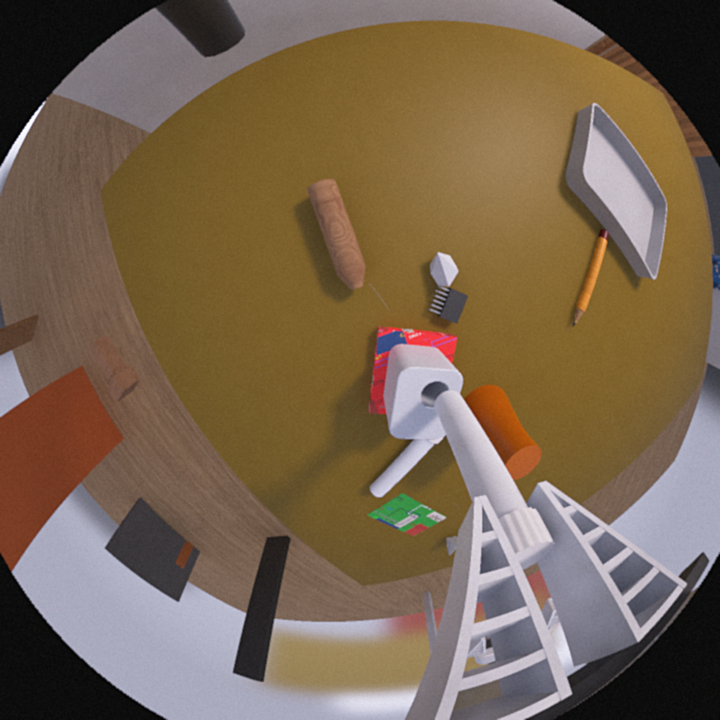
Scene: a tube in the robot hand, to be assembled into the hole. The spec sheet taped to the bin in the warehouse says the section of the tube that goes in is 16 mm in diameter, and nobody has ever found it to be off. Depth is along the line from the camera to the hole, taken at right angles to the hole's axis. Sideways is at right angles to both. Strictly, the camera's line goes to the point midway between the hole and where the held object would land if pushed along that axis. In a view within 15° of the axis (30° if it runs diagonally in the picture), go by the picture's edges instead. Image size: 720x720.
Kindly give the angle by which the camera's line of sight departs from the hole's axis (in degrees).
33
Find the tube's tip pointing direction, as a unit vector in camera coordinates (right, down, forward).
[0.04, -0.34, 0.94]
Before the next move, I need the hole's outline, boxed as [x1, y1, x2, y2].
[420, 381, 448, 407]
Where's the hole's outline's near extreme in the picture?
(428, 384)
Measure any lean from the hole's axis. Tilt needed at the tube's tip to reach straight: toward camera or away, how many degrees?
Toward, 2°
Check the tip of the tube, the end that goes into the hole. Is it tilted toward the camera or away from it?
Away from it
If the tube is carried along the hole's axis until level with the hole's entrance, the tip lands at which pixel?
(443, 394)
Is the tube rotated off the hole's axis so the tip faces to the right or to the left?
Right
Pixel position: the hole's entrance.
(435, 395)
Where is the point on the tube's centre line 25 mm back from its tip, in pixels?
(461, 428)
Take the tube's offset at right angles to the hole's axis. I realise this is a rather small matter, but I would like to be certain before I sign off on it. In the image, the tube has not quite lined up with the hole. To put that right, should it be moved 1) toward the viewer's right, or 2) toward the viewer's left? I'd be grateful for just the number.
2
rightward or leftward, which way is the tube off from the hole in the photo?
rightward
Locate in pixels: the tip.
(448, 402)
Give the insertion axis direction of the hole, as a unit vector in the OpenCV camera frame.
[0.00, -0.35, 0.94]
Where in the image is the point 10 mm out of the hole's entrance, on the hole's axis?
(439, 403)
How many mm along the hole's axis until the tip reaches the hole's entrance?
9.2 mm
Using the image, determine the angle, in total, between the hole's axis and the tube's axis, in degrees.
2
